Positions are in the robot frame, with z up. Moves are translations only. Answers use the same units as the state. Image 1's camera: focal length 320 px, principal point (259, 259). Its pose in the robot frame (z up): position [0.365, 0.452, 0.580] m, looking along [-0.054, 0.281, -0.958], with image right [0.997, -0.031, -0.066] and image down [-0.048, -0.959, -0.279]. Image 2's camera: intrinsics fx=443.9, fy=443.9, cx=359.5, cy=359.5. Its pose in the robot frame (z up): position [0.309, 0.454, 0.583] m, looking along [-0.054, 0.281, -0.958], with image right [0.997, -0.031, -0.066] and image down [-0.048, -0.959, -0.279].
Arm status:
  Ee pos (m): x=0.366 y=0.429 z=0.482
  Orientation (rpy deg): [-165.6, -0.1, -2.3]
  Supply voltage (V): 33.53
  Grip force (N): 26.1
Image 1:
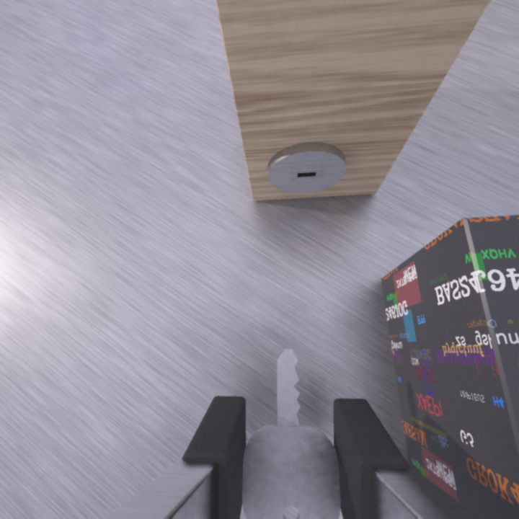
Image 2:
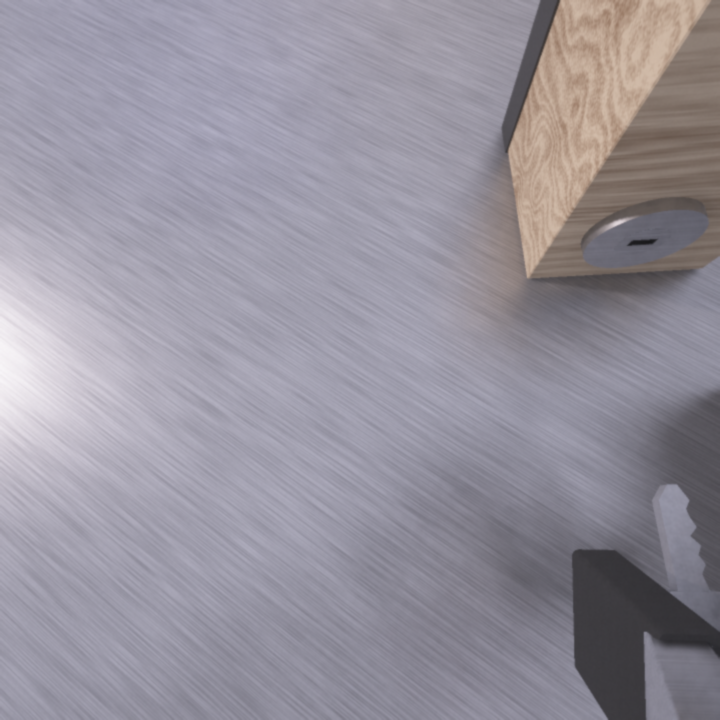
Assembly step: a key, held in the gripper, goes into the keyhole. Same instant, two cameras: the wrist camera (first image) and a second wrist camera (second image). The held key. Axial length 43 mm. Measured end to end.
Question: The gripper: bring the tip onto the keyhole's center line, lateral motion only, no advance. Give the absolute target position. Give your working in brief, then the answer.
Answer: Now at x=0.366 y=0.429 z=0.482
Move by x=0.010 y=0.000 z=-0.006
x: 0.366 + 0.010 = 0.376
y: 0.429 + 0.000 = 0.429
z: 0.482 - 0.006 = 0.476
Final answer: x=0.376 y=0.429 z=0.476
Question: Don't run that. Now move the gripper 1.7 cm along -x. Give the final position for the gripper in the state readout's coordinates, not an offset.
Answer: x=0.349 y=0.429 z=0.482
